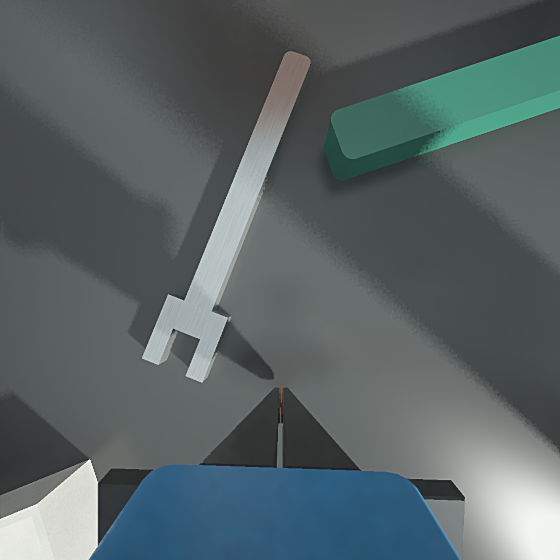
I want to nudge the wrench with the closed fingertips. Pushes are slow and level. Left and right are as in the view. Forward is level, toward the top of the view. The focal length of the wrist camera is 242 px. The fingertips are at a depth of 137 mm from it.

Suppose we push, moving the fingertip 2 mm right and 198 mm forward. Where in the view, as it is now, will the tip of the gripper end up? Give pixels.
(284, 60)

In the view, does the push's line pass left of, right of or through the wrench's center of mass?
Right of it

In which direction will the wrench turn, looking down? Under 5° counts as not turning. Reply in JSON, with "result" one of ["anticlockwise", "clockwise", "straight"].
{"result": "anticlockwise"}
